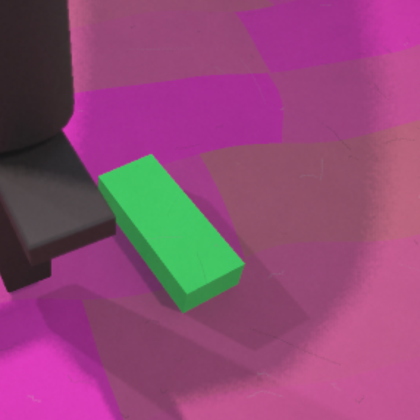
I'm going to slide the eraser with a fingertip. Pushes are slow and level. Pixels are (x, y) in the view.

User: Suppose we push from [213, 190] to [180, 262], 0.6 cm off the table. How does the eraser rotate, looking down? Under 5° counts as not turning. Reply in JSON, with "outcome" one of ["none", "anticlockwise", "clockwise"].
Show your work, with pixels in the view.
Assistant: In the view, it goes mostly down.
The center of mass is at [166, 228].
The push's line passes right of the center of mass.
Pushing down, right of the center of mass, turns it clockwise.
Answer: {"outcome": "clockwise"}
